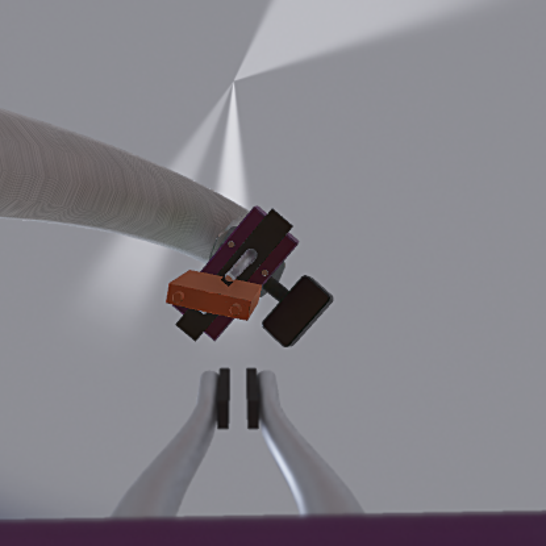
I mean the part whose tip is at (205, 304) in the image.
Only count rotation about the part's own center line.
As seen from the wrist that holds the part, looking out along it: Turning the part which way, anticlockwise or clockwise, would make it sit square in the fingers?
anticlockwise
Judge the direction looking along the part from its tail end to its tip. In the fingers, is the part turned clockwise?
yes
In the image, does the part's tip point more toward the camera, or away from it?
toward
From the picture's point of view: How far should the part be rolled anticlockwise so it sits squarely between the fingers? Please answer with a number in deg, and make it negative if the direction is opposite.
-29
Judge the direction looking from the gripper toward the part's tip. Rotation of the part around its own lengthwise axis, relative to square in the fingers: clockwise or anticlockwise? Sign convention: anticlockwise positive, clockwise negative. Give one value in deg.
-29
